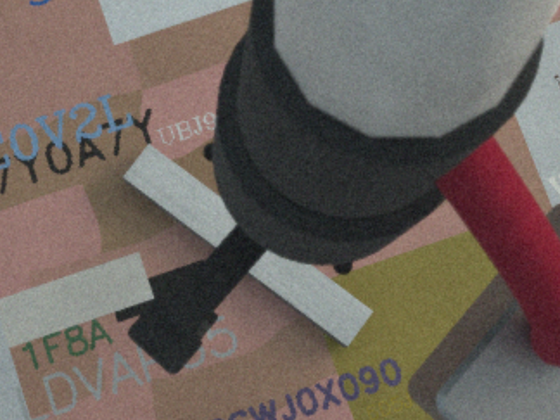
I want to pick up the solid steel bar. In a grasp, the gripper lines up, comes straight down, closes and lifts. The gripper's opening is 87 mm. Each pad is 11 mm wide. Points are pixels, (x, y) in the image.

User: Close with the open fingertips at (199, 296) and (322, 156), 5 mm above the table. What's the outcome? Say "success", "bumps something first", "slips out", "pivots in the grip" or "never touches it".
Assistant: success
